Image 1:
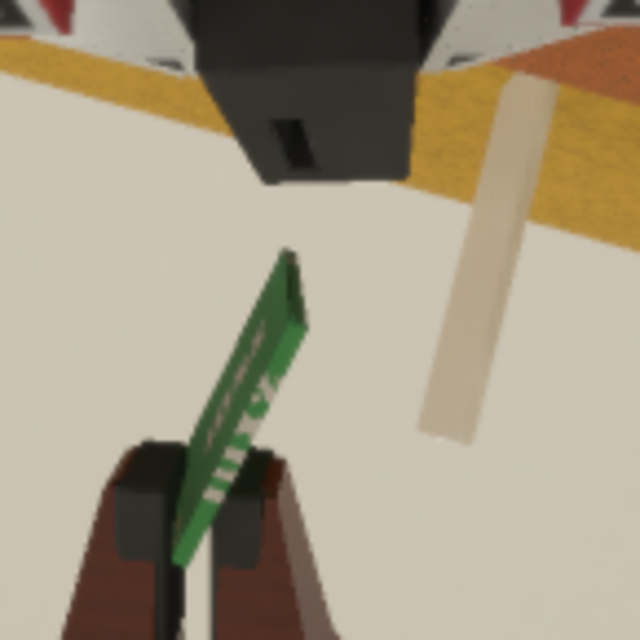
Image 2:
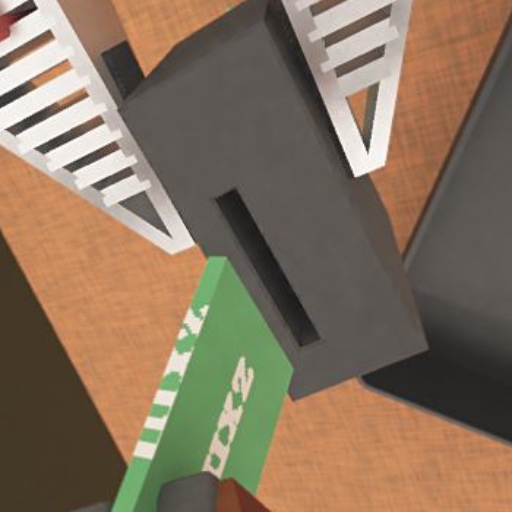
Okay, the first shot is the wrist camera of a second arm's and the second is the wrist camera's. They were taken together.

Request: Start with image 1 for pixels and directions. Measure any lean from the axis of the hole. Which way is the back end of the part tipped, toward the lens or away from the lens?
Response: Away from the lens

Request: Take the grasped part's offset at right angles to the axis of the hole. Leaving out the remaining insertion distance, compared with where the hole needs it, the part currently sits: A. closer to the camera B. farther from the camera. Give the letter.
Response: A

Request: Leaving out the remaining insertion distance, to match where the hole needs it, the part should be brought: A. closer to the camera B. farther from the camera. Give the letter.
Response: B

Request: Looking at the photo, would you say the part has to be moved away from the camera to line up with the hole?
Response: Yes

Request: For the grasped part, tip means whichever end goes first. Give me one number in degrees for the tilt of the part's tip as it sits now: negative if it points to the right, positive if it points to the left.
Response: -25.7°

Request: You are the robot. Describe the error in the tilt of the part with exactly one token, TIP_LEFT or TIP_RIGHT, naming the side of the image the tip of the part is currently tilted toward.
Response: TIP_RIGHT

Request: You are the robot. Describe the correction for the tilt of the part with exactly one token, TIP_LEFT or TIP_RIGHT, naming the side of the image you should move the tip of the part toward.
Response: TIP_LEFT
